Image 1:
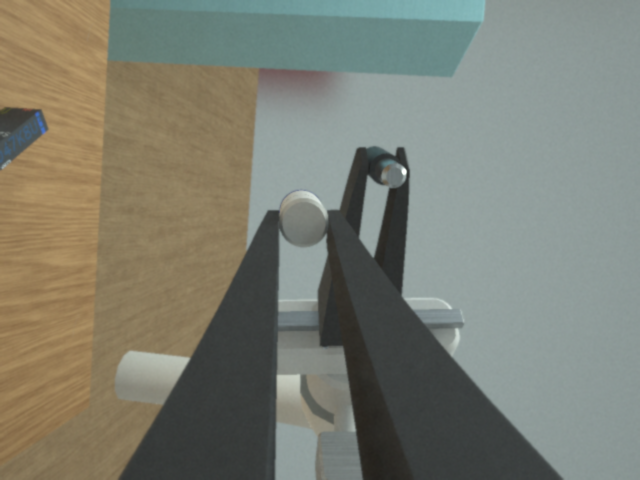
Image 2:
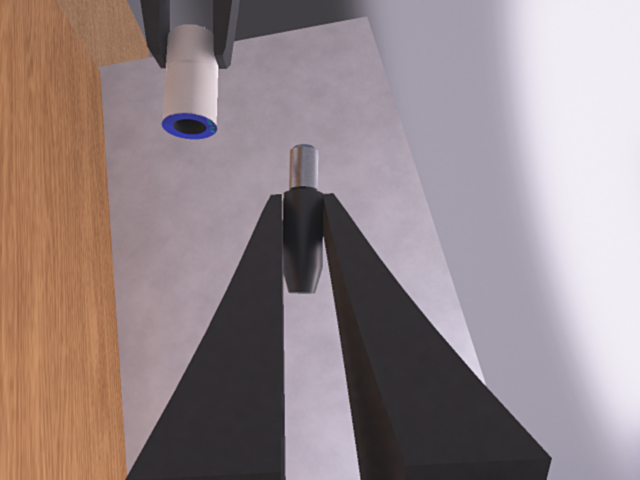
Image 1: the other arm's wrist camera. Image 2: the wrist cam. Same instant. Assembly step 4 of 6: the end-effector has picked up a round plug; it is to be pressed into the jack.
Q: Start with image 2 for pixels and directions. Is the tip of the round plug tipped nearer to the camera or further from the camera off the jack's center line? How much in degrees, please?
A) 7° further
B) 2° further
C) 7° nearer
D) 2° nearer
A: C

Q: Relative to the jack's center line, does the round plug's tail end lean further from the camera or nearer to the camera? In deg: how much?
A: further, 7°

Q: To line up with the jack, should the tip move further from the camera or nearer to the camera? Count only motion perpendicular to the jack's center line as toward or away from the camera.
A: nearer

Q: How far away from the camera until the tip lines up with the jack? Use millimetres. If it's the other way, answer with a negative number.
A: -9

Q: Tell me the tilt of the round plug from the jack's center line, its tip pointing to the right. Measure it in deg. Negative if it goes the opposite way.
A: +1

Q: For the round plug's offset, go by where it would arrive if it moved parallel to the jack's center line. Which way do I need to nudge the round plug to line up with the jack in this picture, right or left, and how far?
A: Left, 32 mm

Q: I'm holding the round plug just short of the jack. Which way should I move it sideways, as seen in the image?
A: Left.
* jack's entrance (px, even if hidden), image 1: (301, 211)
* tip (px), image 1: (394, 176)
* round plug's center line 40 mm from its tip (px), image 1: (371, 159)
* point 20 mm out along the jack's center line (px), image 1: (299, 205)
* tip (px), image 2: (304, 147)
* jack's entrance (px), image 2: (189, 126)
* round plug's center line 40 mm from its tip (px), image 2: (302, 284)
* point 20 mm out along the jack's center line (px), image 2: (186, 196)
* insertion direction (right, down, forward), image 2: [-0.03, -0.96, 0.27]
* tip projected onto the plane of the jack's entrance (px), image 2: (304, 145)
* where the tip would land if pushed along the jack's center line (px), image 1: (395, 176)

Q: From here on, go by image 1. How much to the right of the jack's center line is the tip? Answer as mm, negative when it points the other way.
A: +31
